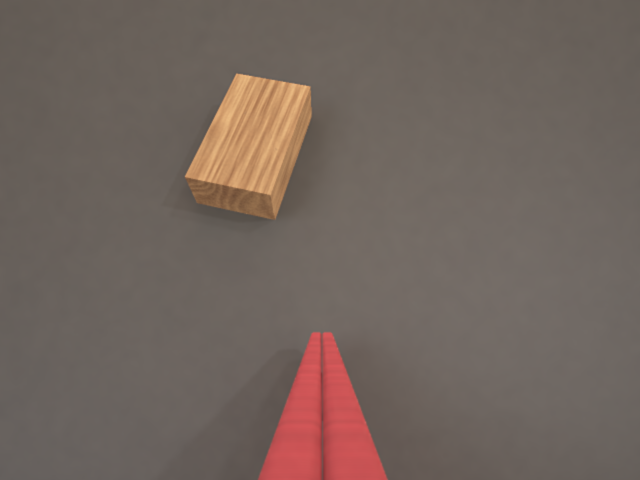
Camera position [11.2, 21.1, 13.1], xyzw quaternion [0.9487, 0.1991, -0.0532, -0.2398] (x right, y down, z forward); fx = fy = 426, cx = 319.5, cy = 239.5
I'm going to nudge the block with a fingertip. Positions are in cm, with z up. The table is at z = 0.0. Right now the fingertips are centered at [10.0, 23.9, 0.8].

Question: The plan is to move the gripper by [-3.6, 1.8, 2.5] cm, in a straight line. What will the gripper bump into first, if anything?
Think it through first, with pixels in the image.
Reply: Path of the gripper's tip: [321, 348] to [226, 211]
Height above the table: 0.8 cm to 3.3 cm
Nothing is in the way.
Answer: Nothing

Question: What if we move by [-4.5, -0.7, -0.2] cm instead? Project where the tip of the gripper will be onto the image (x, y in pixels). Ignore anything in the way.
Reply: [177, 312]
